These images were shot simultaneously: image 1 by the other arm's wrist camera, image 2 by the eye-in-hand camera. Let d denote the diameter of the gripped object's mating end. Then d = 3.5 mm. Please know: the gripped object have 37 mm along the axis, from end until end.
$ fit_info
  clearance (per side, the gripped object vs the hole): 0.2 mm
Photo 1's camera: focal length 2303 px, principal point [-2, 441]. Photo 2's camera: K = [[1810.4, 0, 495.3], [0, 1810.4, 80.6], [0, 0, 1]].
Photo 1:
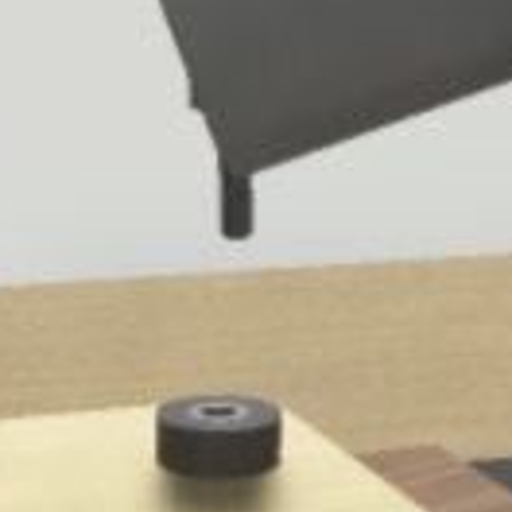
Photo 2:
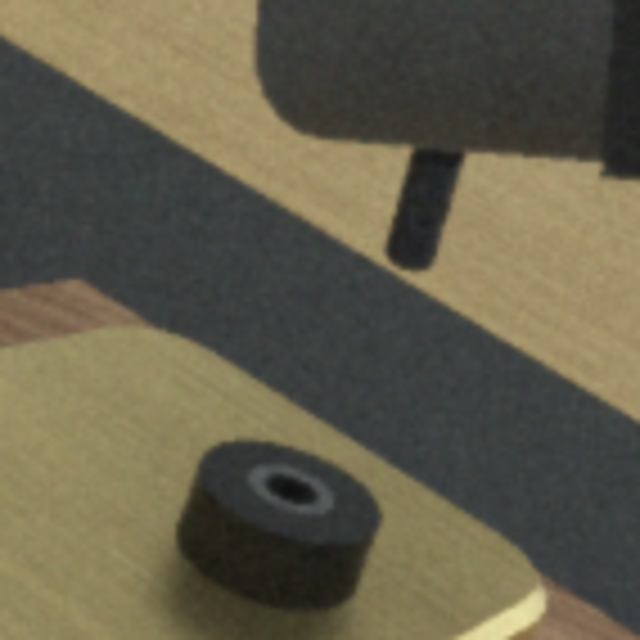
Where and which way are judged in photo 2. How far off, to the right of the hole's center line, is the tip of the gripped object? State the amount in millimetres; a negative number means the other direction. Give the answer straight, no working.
2.0
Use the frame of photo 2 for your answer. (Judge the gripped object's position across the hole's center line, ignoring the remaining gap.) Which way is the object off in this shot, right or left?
It's off to the right.
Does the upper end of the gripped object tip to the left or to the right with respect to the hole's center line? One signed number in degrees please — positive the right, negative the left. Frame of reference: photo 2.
-4
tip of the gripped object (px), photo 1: [237, 237]
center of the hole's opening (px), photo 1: [218, 412]
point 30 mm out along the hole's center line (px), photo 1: [220, 128]
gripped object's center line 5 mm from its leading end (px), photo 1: [235, 190]
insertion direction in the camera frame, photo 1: [0.02, 0.96, 0.29]
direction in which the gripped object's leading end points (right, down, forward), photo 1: [0.07, 0.94, 0.35]
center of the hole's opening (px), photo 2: [291, 489]
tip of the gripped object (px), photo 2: [406, 264]
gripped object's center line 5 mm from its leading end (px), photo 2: [426, 196]
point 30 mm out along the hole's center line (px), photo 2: [436, 95]
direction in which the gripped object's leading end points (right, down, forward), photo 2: [-0.27, 0.94, 0.22]
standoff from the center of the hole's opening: 18.5 mm
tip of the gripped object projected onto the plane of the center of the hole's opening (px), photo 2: [318, 503]
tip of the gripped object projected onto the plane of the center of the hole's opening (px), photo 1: [235, 409]
